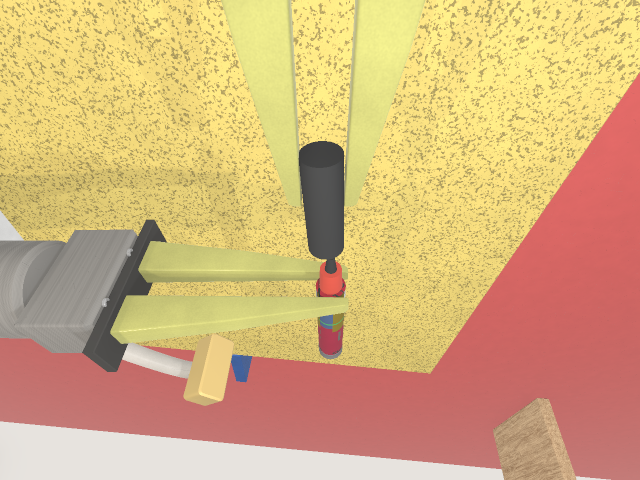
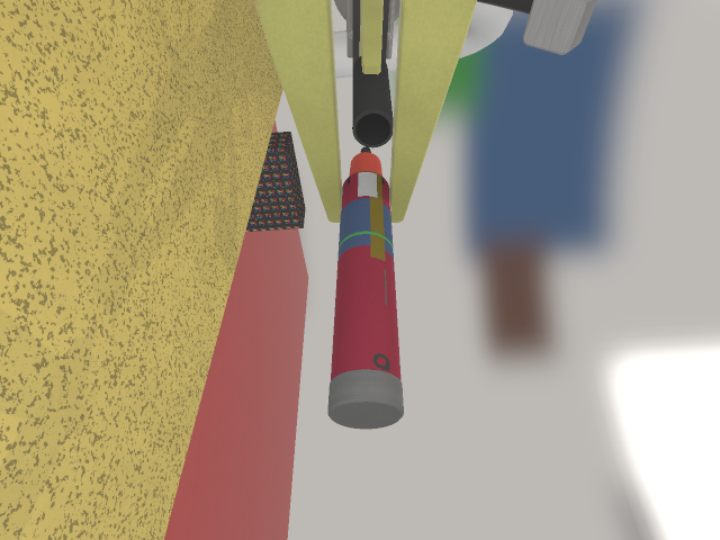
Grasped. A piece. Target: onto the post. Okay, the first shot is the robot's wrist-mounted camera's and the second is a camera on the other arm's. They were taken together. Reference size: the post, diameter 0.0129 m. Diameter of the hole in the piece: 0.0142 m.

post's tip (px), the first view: (330, 257)
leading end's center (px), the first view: (326, 246)
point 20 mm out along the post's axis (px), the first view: (330, 230)
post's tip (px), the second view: (365, 151)
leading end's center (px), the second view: (373, 129)
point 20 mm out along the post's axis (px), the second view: (365, 124)
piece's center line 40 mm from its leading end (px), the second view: (370, 82)
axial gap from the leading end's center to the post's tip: 12 mm
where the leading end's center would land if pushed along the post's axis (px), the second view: (373, 146)
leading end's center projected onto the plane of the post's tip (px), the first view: (326, 261)
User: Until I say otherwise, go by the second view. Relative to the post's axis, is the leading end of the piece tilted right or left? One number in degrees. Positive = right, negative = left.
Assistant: 1
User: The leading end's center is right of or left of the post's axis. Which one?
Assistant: right
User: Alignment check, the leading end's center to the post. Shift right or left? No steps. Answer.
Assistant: left
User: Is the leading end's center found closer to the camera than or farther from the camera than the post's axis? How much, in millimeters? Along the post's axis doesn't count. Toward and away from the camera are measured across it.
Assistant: closer, 2 mm
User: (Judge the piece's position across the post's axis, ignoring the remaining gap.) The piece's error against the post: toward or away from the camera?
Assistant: Toward
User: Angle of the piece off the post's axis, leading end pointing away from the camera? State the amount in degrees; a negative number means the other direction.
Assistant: 2
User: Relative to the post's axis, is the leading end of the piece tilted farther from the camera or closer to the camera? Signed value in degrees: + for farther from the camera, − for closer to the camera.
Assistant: 2
